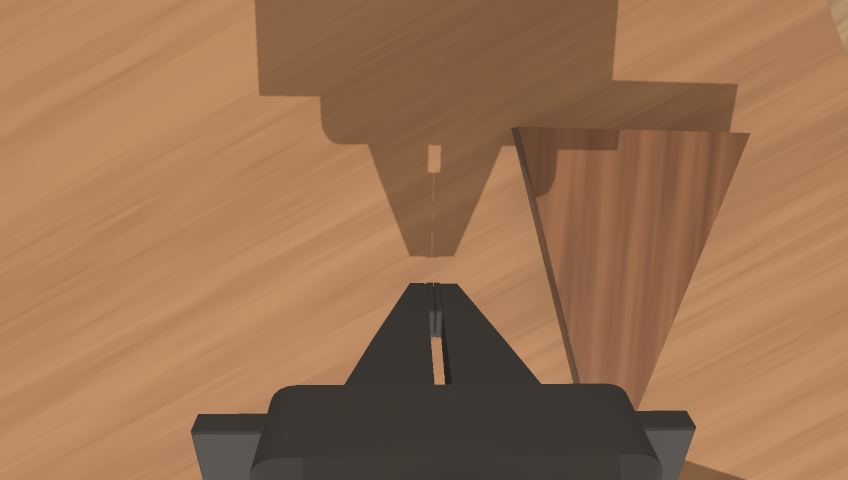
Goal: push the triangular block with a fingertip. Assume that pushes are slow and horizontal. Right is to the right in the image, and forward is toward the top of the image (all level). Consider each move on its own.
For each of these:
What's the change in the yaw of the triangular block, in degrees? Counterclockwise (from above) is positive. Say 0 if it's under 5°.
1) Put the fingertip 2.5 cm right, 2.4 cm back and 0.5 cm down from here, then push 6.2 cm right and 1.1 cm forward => 42
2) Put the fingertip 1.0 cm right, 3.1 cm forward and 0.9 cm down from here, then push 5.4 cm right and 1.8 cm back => -9
